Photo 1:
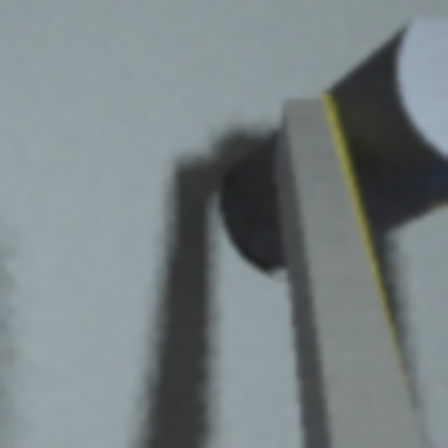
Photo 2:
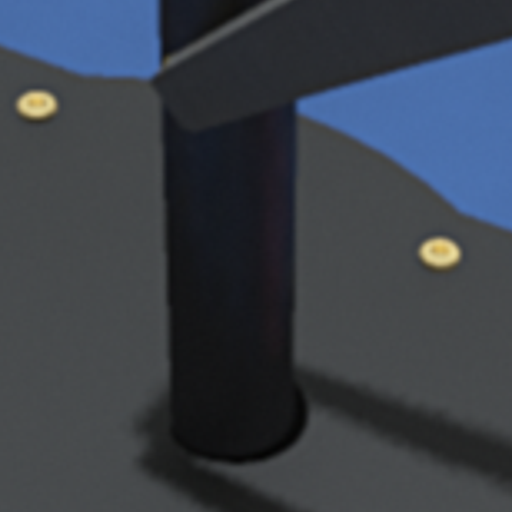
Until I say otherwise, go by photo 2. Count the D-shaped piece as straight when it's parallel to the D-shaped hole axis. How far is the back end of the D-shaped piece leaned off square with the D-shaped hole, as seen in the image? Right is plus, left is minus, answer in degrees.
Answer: -2°
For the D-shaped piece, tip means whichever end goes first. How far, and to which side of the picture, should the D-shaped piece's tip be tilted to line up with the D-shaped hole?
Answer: 2° to the left
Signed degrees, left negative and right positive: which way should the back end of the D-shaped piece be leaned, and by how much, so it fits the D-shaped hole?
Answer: +2°
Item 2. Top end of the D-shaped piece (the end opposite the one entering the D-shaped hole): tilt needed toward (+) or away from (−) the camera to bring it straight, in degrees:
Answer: 3°
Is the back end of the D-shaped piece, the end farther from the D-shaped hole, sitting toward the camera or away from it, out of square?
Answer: Away from it
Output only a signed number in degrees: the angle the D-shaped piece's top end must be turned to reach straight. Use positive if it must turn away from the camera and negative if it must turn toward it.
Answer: -3
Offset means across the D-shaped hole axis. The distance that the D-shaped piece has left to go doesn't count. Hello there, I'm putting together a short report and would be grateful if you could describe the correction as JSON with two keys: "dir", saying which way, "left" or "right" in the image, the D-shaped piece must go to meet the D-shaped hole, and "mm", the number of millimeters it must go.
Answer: {"dir": "right", "mm": 0.8}
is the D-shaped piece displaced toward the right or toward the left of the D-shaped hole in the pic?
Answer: toward the left
